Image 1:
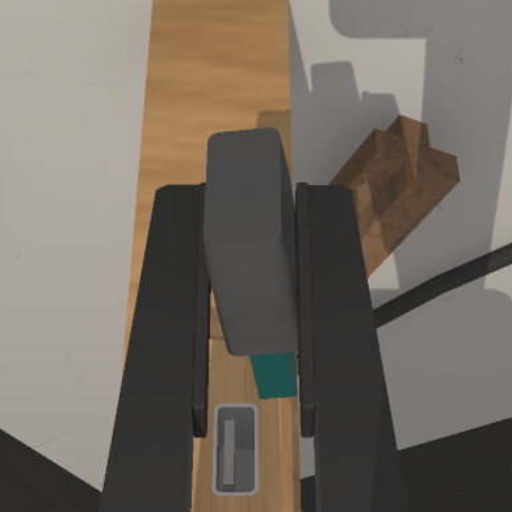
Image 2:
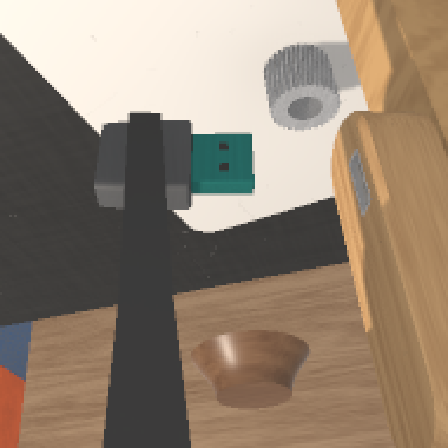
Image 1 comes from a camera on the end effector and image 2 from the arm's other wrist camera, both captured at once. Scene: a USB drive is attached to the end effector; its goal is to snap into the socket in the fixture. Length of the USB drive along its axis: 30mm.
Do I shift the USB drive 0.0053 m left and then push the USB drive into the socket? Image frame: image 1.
Not yet. Tilt the USB drive's back end 8° right and 4° closer to the camera, pivoting on its leading end. Then make that move, and slide it straight in.
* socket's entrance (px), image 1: [235, 448]
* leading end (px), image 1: [277, 357]
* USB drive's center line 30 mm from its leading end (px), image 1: [243, 185]
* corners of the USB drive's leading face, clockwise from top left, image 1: [259, 318], [295, 315], [297, 397], [259, 400]
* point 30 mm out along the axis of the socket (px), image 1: [232, 323]
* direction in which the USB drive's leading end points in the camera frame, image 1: [0.12, 0.70, 0.70]
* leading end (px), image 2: [252, 163]
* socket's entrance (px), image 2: [359, 181]
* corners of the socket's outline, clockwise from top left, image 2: [356, 149], [370, 199], [362, 214], [350, 164]
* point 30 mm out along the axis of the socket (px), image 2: [213, 178]
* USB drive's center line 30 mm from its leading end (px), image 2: [102, 164]
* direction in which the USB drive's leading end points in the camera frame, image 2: [1.00, -0.01, -0.10]
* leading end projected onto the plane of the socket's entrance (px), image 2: [367, 166]
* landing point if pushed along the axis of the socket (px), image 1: [275, 449]
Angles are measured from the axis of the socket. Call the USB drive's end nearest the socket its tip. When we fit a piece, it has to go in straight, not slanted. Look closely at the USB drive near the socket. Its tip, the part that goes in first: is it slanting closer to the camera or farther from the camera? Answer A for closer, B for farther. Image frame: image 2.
A
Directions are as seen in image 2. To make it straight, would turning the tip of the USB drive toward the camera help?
No
